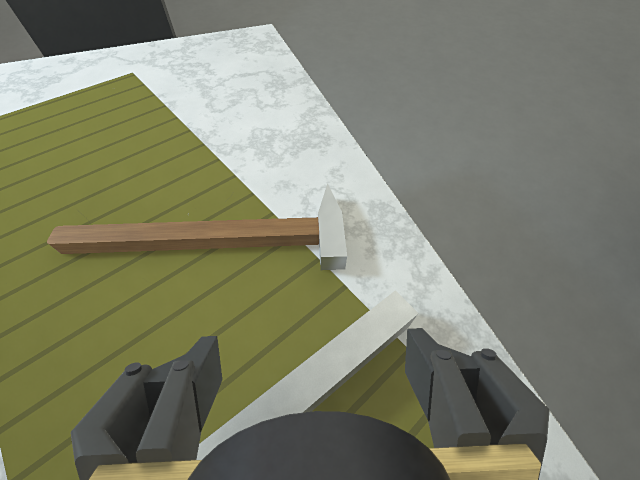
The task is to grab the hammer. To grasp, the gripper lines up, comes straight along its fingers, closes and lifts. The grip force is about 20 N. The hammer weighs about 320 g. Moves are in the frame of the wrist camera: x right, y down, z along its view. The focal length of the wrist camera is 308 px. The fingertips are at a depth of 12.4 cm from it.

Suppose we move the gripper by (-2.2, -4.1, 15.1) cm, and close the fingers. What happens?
A finger hits the hammer on the way in.

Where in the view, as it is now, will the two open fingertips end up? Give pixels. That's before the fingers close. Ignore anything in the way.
(250, 246) and (334, 244)

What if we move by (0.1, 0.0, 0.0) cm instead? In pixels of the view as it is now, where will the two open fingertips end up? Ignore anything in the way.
(223, 358) and (408, 351)

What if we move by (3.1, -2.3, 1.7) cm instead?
(299, 293) and (462, 287)

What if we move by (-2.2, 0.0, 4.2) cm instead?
(205, 328) and (344, 323)
